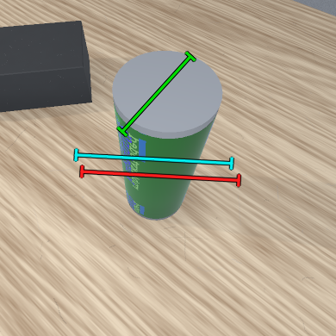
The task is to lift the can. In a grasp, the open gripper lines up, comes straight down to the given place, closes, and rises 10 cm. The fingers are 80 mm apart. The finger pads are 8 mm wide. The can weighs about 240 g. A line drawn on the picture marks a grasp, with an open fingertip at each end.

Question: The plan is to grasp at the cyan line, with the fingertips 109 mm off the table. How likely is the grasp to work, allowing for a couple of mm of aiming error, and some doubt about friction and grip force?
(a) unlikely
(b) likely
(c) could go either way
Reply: a
